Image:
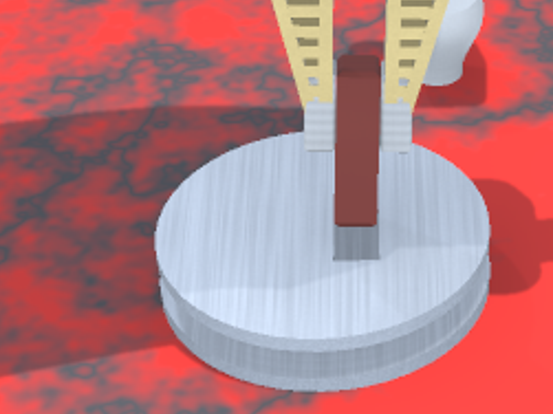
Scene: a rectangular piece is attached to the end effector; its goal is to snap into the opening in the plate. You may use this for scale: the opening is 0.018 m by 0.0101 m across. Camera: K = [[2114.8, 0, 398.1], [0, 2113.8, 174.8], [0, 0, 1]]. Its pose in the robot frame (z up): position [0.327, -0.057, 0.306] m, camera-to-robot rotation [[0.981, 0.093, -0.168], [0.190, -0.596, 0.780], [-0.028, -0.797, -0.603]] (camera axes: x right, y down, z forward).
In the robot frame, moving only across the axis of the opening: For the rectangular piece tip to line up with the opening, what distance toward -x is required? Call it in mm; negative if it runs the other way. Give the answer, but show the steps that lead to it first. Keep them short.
Move to the right ≈ 0.0 mm, along [0.97, 0.24, 0.00]
Move further from the camera ≈ 0.3 mm, along [-0.24, 0.97, 0.00]
x: 0.0 × 0.97 + 0.3 × -0.24 = -0.1 mm
So: 0.1

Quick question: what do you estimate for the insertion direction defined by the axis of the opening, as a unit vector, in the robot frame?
[0.00, 0.00, -1.00]

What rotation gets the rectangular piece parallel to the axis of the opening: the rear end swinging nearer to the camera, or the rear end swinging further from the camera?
nearer

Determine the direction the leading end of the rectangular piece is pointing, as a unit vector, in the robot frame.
[0.01, -0.35, -0.94]

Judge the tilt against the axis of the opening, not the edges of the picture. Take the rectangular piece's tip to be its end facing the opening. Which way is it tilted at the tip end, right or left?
left
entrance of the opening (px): (356, 234)
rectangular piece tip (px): (355, 216)
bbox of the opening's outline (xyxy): [333, 208, 379, 261]
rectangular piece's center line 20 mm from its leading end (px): (357, 128)
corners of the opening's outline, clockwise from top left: (333, 210), (378, 208), (379, 259), (333, 261)
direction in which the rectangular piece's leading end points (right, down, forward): [-0.03, 0.96, 0.29]
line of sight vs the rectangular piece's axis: 72 degrees
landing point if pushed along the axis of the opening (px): (356, 235)
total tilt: 21 degrees
